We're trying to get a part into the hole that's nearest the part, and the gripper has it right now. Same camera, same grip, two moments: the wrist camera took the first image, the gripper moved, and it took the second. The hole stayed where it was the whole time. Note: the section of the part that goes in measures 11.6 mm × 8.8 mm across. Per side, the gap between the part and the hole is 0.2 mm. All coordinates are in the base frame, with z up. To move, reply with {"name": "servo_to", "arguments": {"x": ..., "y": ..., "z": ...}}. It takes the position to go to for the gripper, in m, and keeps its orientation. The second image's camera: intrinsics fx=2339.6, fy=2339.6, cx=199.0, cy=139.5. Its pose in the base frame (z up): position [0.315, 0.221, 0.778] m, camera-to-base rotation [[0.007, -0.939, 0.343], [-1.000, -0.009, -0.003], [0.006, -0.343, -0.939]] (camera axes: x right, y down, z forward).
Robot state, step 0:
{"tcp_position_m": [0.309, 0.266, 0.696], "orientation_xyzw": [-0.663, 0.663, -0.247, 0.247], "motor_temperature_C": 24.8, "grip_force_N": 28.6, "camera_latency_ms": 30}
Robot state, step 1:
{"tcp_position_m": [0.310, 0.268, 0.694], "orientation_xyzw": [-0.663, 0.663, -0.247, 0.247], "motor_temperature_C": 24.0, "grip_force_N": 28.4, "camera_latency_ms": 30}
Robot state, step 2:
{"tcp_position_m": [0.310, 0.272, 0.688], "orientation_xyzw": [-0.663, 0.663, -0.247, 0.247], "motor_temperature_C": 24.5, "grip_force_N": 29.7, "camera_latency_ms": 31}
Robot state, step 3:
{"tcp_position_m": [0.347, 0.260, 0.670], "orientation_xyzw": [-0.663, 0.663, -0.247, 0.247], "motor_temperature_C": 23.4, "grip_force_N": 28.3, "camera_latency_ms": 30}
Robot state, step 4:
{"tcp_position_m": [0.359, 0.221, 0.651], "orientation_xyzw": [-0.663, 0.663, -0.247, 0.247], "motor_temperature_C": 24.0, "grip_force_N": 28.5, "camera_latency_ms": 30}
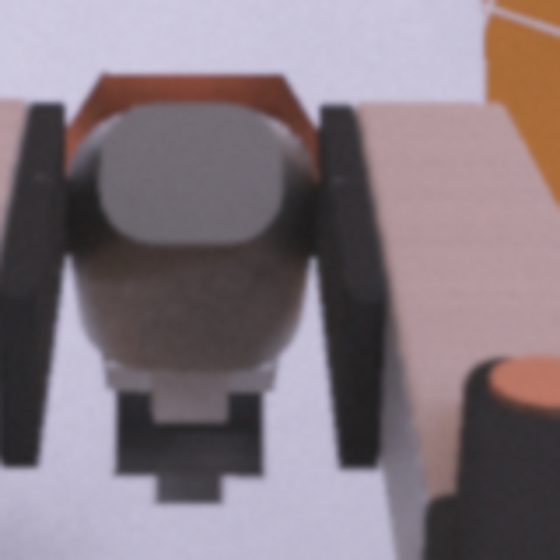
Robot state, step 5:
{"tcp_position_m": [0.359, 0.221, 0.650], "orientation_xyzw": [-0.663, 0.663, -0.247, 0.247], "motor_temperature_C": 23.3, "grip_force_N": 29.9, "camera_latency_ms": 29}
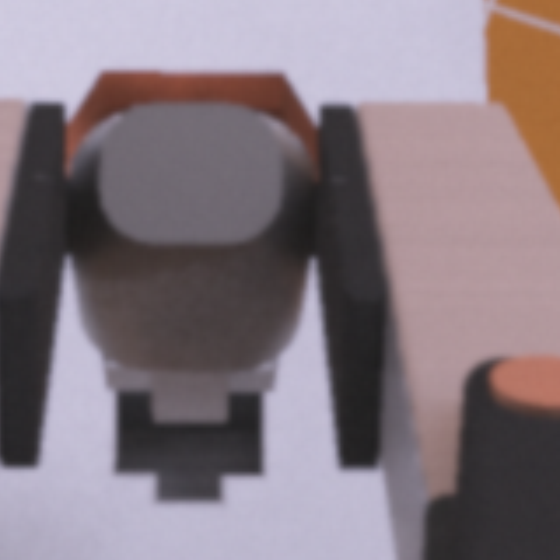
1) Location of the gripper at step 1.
[0.310, 0.268, 0.694]
